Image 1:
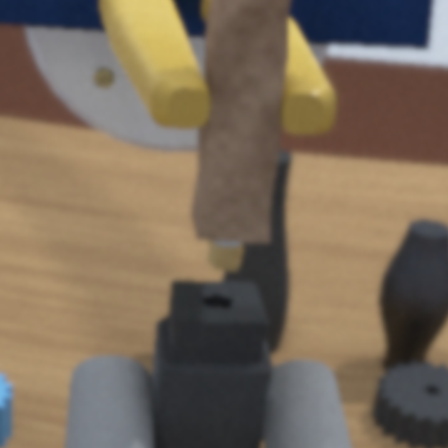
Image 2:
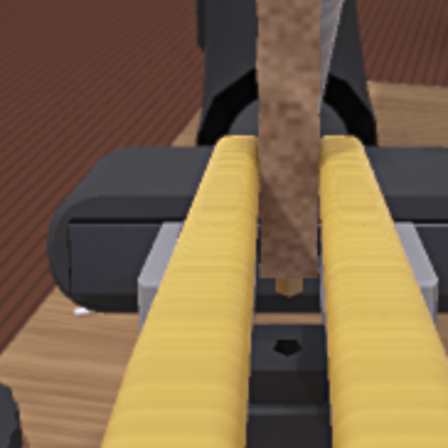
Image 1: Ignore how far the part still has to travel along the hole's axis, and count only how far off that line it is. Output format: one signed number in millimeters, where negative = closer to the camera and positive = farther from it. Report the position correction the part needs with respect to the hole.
4.3
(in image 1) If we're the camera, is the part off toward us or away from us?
toward us
